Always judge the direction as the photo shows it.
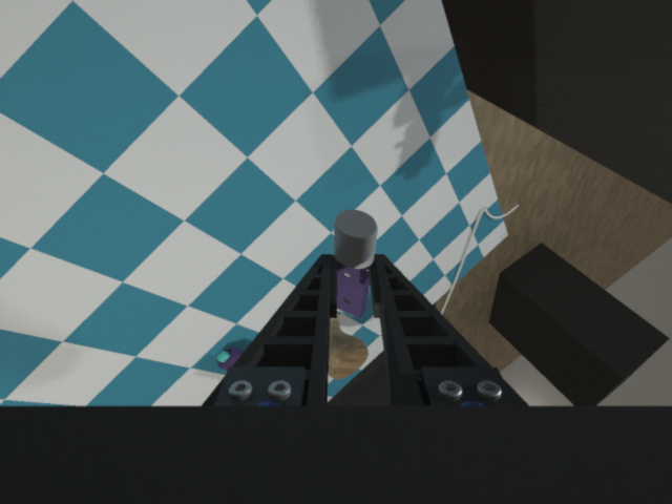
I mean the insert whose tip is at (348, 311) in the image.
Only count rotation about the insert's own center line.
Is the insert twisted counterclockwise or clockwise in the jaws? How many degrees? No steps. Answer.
clockwise, 27.1°
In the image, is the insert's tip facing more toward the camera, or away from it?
away
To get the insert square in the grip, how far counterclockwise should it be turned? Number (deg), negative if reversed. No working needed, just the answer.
27.1
